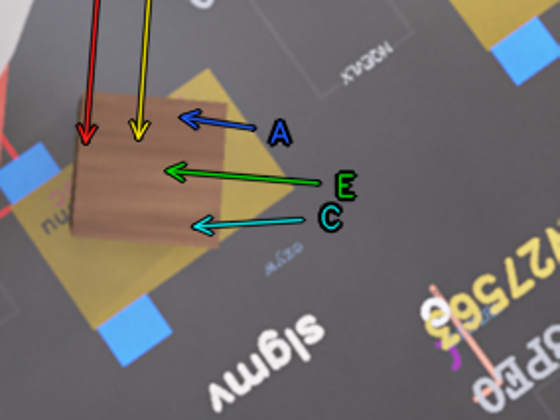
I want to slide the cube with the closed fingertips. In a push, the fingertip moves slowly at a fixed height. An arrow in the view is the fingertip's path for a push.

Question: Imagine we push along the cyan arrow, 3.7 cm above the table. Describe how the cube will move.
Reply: It slides, and turns clockwise by about 10° (seen from above).
